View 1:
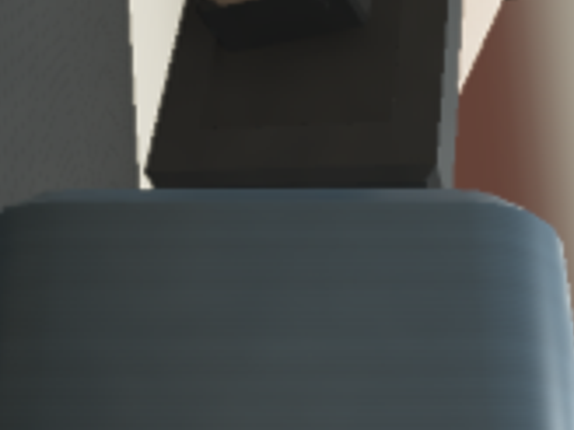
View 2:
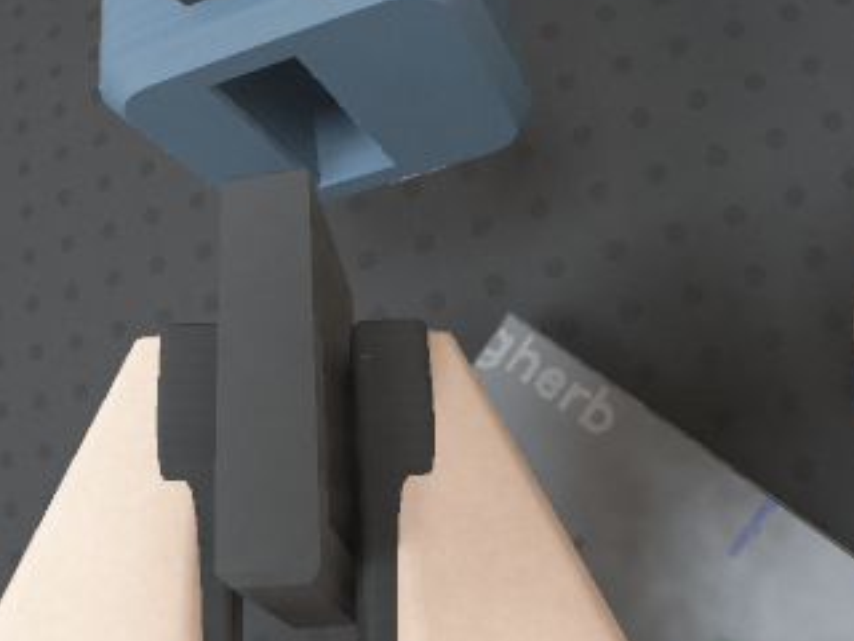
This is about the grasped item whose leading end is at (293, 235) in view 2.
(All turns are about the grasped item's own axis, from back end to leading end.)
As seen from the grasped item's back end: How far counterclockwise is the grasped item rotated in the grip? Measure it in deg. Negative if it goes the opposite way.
+12
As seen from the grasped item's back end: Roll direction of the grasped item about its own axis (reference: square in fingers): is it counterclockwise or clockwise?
Counterclockwise
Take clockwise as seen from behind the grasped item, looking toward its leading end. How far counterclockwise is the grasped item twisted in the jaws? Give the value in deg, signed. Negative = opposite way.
+12
